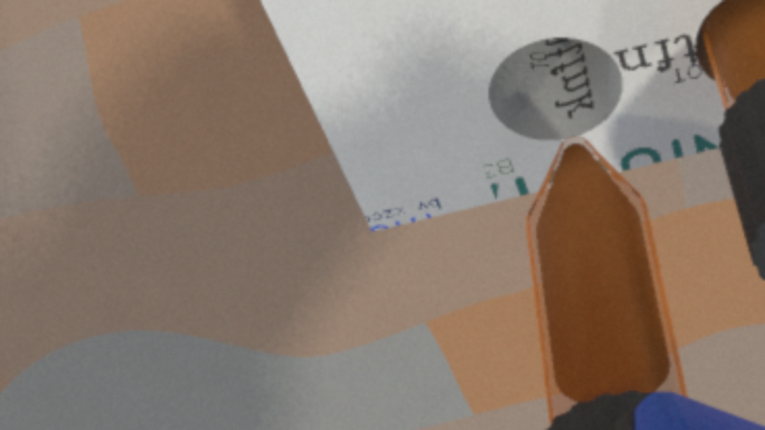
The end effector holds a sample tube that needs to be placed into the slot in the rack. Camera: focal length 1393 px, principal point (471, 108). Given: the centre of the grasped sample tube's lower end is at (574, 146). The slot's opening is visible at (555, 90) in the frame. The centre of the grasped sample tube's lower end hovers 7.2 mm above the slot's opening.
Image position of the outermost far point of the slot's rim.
(563, 139)
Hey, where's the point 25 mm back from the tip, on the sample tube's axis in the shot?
(612, 370)
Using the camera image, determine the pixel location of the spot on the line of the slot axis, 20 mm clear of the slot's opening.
(580, 248)
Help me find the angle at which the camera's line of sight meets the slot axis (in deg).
41 degrees
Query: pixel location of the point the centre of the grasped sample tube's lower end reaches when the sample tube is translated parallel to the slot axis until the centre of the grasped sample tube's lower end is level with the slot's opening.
(565, 93)
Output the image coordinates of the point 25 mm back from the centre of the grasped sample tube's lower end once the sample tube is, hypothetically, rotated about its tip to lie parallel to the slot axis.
(612, 370)
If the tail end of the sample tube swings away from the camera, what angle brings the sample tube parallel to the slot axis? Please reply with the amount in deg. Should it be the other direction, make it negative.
0
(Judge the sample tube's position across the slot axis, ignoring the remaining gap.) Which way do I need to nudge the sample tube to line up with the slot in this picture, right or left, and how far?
Left, 0.9 mm
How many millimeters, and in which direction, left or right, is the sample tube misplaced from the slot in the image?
0.9 mm, right
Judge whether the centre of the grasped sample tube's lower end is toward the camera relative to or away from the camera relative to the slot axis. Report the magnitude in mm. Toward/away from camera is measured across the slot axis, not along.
away, 0.6 mm
